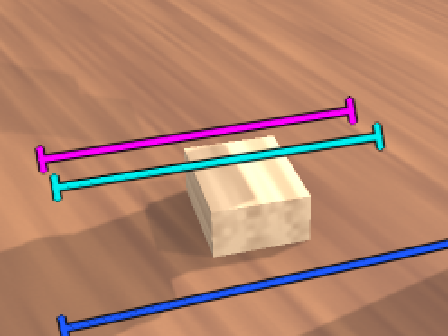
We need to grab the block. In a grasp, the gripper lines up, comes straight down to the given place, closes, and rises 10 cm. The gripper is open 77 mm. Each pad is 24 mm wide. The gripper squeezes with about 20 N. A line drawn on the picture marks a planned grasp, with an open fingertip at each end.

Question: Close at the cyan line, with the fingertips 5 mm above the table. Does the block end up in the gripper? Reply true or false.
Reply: true
